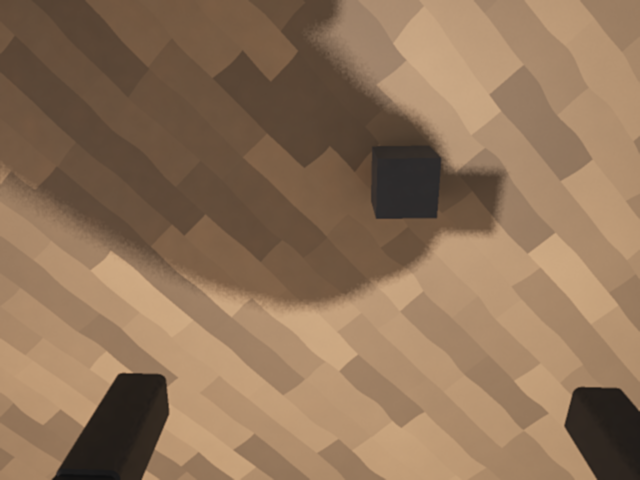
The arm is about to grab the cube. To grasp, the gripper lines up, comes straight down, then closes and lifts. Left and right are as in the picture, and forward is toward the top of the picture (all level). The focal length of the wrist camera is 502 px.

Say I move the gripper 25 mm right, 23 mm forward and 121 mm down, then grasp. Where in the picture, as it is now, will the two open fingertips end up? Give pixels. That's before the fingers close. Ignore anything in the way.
[313, 149] and [504, 155]

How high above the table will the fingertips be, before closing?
10 mm

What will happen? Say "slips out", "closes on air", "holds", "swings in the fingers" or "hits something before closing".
holds

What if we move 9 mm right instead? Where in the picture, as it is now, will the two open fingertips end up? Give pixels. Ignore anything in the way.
[214, 395] and [613, 407]

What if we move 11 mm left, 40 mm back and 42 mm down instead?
[187, 411] and [442, 419]
